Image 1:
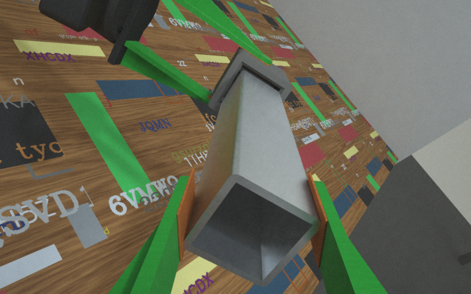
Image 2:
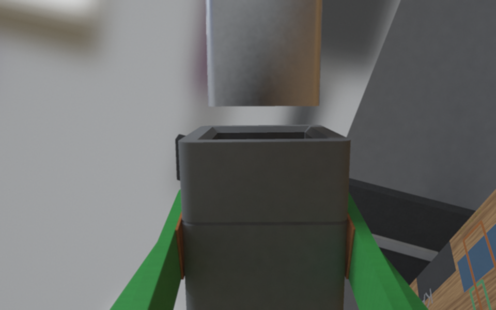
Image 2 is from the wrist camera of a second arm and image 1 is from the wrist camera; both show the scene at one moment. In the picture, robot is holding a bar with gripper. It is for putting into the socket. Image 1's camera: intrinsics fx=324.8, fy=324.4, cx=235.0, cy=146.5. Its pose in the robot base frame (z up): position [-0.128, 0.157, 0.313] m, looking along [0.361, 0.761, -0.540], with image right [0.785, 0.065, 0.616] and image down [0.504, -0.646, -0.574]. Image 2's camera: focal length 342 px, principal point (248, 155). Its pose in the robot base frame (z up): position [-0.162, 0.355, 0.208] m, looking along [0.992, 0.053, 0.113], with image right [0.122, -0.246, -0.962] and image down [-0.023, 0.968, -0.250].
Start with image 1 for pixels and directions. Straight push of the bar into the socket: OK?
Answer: Yes. It's lined up and straight, so guide it straight in.
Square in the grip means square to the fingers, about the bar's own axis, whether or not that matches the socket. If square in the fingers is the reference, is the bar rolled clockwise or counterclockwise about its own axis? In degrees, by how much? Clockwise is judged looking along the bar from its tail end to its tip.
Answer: 30° clockwise
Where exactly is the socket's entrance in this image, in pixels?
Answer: (249, 96)
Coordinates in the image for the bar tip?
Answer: (249, 99)
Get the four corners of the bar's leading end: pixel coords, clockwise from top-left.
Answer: (242, 68), (281, 93), (256, 128), (219, 106)
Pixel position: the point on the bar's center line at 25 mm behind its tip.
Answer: (249, 111)
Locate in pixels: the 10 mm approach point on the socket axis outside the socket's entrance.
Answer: (249, 100)
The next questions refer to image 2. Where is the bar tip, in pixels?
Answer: (262, 104)
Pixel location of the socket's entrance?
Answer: (262, 131)
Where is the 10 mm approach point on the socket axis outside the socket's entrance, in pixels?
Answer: (261, 99)
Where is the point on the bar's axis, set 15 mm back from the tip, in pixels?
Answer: (262, 54)
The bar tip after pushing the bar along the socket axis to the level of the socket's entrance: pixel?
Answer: (262, 131)
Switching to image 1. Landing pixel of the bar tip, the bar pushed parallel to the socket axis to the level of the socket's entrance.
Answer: (249, 96)
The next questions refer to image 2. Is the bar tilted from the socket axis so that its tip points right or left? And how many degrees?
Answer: 0°
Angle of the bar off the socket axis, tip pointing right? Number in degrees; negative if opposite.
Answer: 0
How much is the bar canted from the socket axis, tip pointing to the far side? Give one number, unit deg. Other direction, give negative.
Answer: 0
